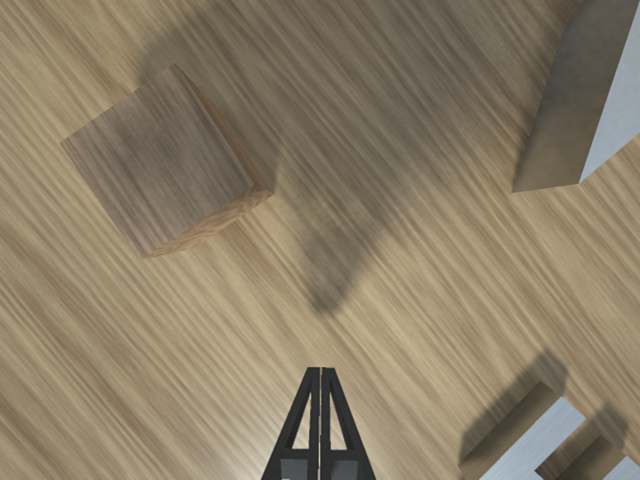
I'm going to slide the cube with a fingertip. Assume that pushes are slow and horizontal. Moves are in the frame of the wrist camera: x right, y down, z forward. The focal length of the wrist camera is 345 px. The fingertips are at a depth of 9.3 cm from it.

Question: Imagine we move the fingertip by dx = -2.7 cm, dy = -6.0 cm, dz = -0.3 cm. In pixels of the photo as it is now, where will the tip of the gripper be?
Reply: (219, 149)

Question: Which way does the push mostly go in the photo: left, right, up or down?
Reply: up

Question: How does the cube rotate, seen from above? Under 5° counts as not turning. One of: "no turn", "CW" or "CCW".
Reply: CCW

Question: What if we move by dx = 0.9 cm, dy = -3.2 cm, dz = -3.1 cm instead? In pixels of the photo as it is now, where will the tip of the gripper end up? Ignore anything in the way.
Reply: (369, 262)
